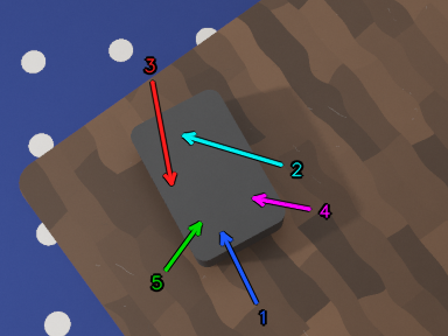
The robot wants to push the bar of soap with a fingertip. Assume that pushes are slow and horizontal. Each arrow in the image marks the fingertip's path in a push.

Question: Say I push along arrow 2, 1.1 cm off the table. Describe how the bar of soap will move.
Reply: It slides, and turns counterclockwise by about 30° (seen from above).
